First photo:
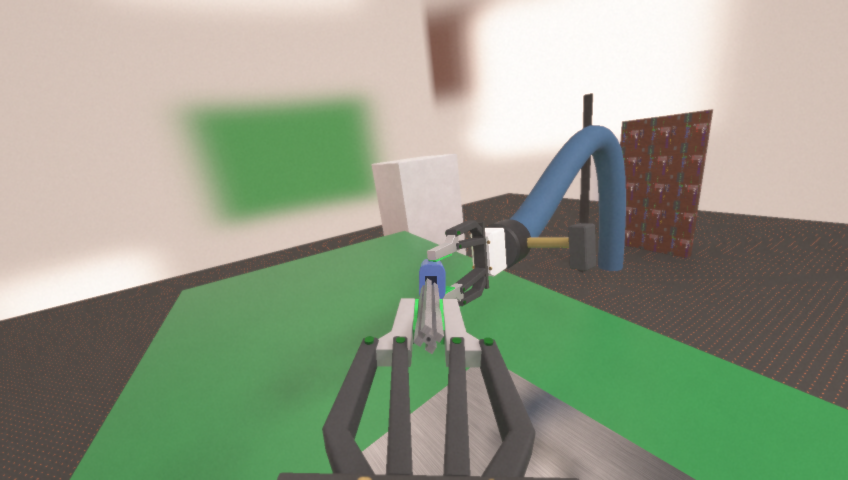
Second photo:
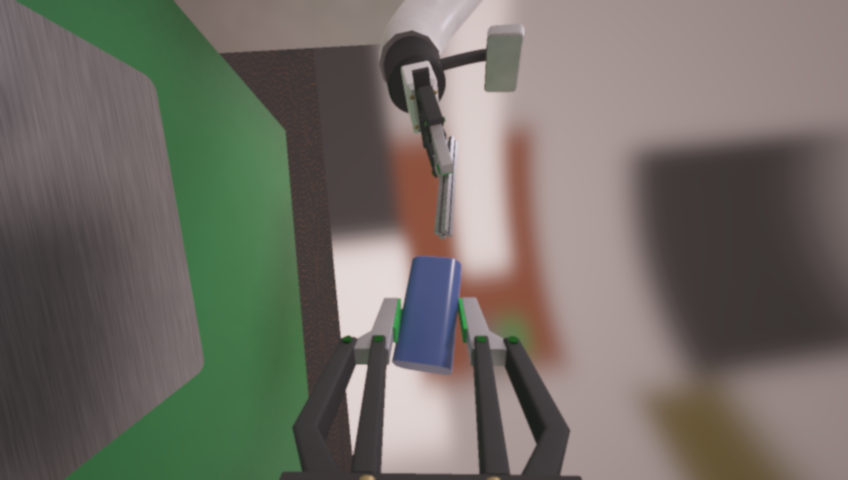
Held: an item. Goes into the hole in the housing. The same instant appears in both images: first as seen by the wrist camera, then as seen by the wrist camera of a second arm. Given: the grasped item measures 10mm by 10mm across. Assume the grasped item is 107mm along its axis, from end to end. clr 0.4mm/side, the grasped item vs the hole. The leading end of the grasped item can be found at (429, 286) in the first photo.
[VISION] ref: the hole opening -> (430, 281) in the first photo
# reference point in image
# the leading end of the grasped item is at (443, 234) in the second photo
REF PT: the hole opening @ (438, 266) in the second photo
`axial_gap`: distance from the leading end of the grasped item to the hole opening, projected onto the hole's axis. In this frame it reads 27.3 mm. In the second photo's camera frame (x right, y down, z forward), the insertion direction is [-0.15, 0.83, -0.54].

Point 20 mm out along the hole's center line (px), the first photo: (431, 285)
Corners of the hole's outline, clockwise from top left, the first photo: (424, 275), (436, 275), (436, 287), (424, 287)
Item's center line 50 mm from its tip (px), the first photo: (429, 304)
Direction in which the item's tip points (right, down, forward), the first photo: [0.02, -0.06, 1.00]
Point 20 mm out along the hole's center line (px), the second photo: (442, 241)
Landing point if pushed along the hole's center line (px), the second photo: (438, 267)
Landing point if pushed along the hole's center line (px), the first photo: (429, 281)
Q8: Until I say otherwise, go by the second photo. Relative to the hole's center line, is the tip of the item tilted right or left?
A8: Right
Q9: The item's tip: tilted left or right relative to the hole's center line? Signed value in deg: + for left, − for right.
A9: -3
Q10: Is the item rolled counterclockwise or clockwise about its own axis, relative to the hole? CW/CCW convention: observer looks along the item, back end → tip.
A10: Clockwise
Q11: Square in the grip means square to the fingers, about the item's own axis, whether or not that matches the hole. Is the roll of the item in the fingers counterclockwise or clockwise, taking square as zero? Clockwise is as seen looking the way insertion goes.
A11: Clockwise
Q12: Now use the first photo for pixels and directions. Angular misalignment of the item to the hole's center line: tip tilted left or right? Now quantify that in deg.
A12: 0 degrees
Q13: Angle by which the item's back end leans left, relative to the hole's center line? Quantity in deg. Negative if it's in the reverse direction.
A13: 0
